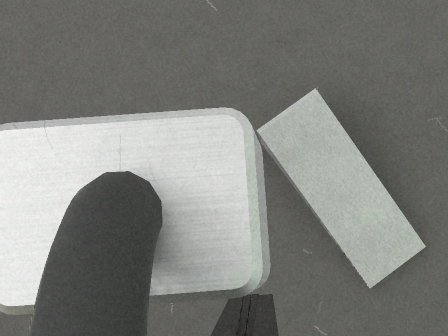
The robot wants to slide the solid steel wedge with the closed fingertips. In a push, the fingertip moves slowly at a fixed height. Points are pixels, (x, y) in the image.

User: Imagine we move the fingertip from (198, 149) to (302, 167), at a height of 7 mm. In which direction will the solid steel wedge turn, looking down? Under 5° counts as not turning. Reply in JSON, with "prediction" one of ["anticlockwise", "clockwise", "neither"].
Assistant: {"prediction": "clockwise"}
